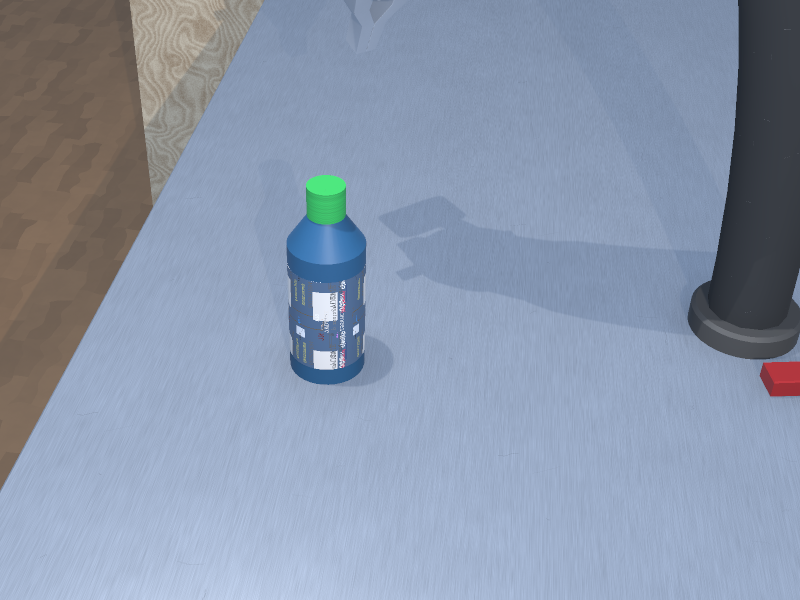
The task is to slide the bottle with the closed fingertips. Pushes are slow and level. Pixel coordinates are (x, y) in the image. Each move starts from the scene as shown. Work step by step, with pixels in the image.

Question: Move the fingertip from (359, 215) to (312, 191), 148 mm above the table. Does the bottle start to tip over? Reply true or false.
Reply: Center of mass: (326, 292)
The push is 148 mm up, and the edge of the base is 29 mm past the center of mass.
Tipping takes table friction over about 0.2, and most tables have more.
Answer: true

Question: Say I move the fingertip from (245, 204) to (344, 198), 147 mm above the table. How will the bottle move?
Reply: Center of mass: (326, 292)
The push is 147 mm up, and the edge of the base is 29 mm past the center of mass.
Tipping takes table friction over about 0.2, and most tables have more.
Answer: It starts to tip over.
